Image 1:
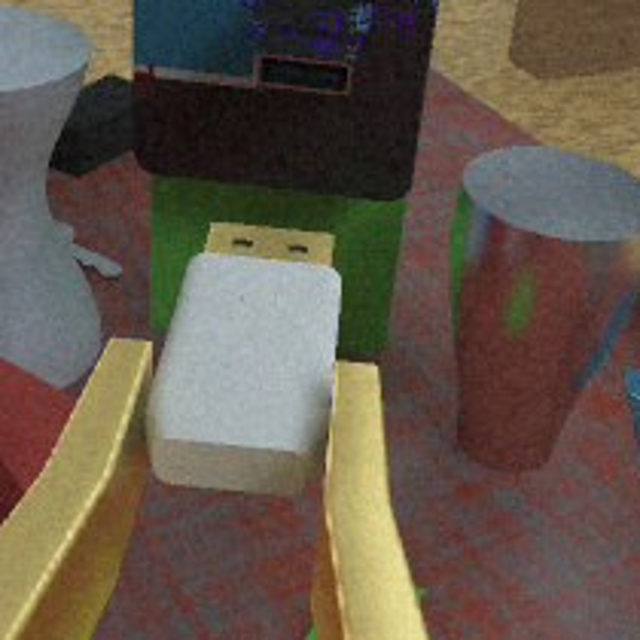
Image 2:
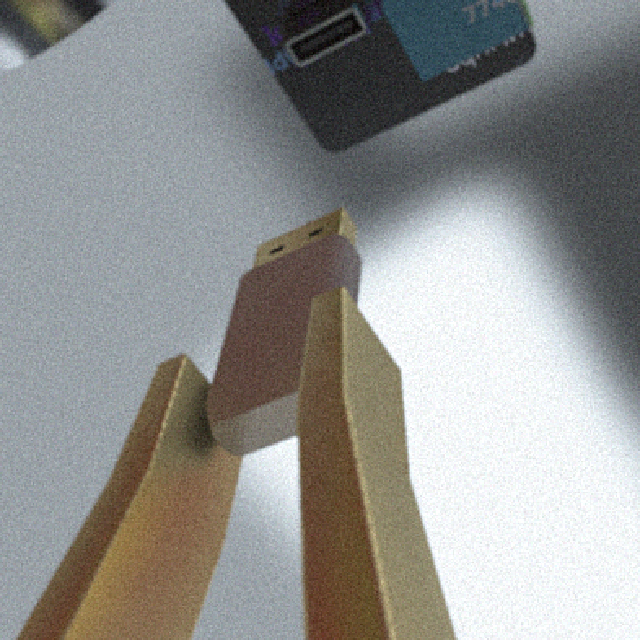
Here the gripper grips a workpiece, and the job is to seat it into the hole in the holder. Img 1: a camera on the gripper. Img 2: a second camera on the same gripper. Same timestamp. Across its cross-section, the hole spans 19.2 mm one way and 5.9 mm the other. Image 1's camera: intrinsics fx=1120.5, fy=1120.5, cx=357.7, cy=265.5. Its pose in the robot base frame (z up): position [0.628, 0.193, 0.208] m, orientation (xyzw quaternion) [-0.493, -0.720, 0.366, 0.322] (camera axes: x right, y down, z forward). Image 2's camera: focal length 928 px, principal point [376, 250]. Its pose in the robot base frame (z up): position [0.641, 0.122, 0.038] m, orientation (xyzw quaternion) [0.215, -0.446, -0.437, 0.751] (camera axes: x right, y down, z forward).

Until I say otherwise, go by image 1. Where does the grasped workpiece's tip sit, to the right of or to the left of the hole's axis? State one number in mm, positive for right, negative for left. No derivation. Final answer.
1.8
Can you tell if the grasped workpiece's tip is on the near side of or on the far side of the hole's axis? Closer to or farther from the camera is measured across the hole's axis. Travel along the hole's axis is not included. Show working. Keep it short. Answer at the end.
Image 1: leading end at [272, 242], hole at [303, 74]
Image 2: leading end at [307, 236], hole at [326, 37]
Let g be the gap along the axis, d the offset away from image 1's camera, and s the offset to the right in image 1
s ≈ 1.8 mm
In image 1 it looks 26.0 mm out along the axis: 0.38 g + 0.92 d - 0.01 s = 26.0
In image 2 it looks 36.6 mm out along the axis: 0.39 g - 0.81 d + 0.44 s = 36.6
Solving: g = 81.0 mm, d = -5.2 mm
Answer: near side
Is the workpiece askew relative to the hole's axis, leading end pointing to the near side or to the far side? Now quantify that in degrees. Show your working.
Leading end at [272, 242]
30 mm back along its center line: [249, 364]
If it were straight, that would be at [245, 356]
The difference has a component of 7.3 px to the far side
At about 6.05 px/mm, that's 7.3 / 6.05 = 1.2 mm
Its tail end leans asin(1.2 / 30) = 2° that way, so its leading end points to the near side
Answer: 2 degrees to the near side
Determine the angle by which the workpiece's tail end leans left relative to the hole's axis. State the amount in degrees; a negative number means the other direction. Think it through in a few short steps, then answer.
Leading end at [272, 242]
30 mm back along its center line: [249, 364]
If it were straight, that would be at [245, 356]
The difference has a component of 5.2 px right
At about 7.58 px/mm, that's 5.2 / 7.58 = 0.7 mm
Its tail end leans asin(0.7 / 30) = 1° that way, so its leading end points left
Answer: -1
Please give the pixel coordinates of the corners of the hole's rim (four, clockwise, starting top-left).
[260, 56], [348, 67], [345, 92], [258, 81]
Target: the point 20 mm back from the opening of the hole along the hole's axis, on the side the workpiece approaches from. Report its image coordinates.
[294, 111]
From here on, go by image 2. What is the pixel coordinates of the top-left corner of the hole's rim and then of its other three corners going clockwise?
[287, 45], [353, 10], [364, 30], [299, 63]
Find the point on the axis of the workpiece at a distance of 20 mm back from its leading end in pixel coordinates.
[294, 301]
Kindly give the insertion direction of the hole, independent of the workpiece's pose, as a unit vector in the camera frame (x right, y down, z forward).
[0.00, -0.58, 0.81]
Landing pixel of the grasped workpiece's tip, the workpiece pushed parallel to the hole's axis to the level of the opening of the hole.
[327, 58]
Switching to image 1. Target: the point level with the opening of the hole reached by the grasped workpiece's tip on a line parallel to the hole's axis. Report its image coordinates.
[316, 54]
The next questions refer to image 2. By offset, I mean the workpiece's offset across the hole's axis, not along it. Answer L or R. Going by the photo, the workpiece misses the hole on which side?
R
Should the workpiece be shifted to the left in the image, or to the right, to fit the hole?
It should be shifted to the left.
